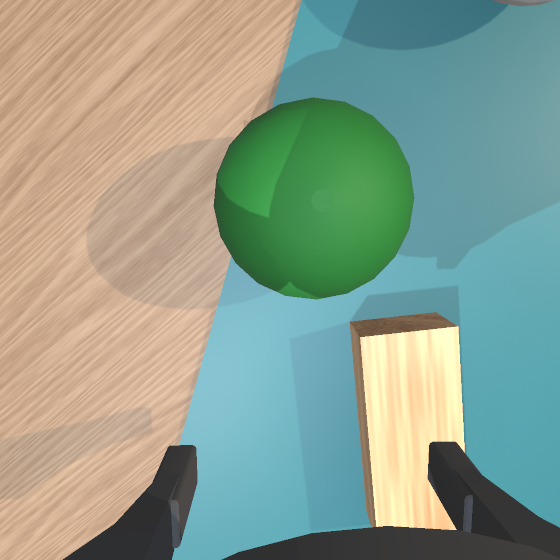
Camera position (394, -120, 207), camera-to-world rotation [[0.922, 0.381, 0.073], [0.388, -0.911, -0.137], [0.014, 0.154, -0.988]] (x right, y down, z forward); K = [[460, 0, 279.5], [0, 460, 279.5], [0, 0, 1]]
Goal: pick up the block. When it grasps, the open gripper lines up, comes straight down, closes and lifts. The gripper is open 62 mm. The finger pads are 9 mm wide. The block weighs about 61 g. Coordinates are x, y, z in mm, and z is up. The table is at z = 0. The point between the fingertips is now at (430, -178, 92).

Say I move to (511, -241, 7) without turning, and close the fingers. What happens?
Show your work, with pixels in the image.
Open fingertips: (335, 538) and (463, 536)
Their height above the table: 7 mm
Way in: clear.
Between the pads: nothing. They close 5 mm to the side of it.
Answer: The fingers miss it, and close on air.
